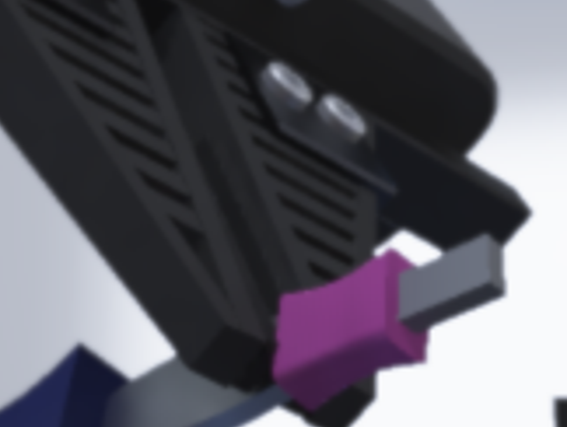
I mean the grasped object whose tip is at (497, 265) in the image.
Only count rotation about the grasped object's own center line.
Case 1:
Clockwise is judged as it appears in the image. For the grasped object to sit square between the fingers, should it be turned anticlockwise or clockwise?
anticlockwise

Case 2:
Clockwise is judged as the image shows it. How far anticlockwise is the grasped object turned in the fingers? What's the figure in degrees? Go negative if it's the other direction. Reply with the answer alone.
-11

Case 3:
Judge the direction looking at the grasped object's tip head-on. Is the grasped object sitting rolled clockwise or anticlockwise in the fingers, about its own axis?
clockwise
